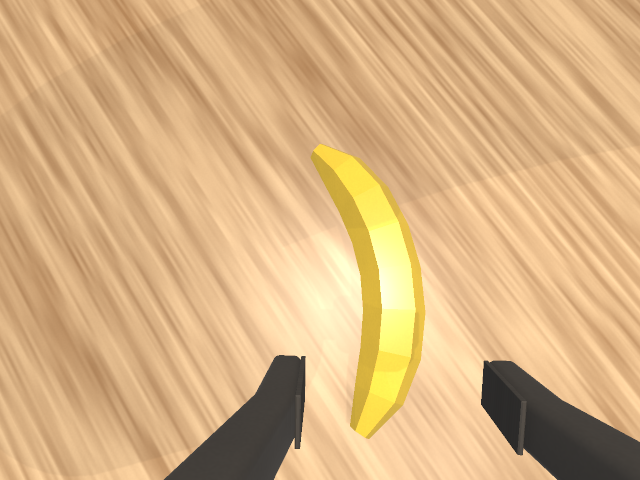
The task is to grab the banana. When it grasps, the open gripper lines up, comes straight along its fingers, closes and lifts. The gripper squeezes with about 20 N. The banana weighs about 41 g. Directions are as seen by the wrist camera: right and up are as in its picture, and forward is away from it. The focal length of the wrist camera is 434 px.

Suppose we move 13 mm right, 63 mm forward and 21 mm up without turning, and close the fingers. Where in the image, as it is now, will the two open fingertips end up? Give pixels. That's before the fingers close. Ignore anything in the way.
[339, 281] and [455, 283]

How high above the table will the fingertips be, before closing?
11 mm

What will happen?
It's held firmly, and lifts cleanly.
